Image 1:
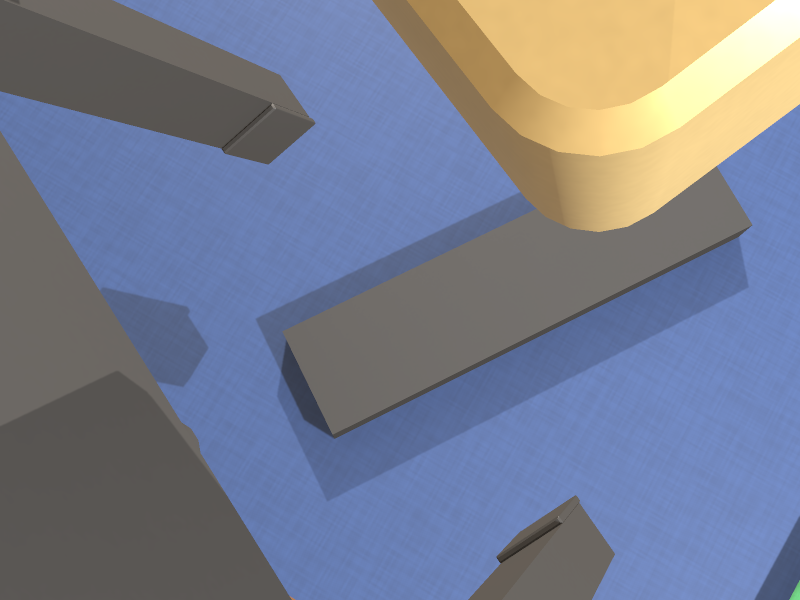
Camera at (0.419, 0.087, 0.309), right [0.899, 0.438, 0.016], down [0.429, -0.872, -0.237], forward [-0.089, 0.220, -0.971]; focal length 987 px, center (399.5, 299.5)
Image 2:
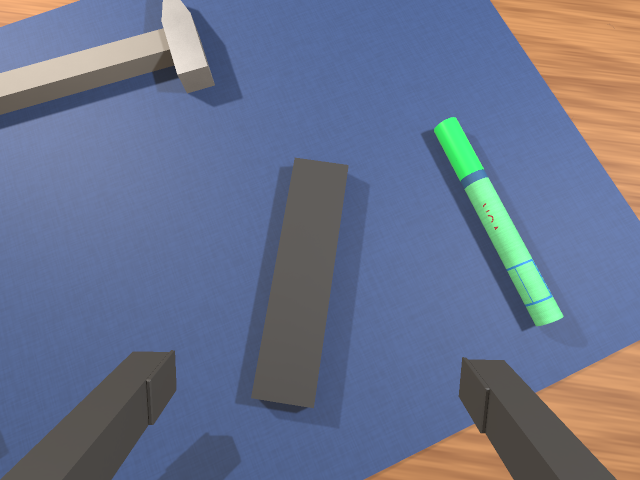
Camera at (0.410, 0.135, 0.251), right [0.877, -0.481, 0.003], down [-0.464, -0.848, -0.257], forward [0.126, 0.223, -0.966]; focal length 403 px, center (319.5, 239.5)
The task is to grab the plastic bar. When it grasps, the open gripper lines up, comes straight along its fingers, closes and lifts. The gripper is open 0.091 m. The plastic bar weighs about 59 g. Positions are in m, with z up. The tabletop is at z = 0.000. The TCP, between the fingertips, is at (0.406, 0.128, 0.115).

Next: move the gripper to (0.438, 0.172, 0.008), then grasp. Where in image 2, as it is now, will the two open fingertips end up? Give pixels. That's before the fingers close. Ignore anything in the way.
(255, 268) and (404, 271)

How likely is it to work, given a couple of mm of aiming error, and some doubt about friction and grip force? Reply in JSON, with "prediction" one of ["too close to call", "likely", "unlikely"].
{"prediction": "likely"}
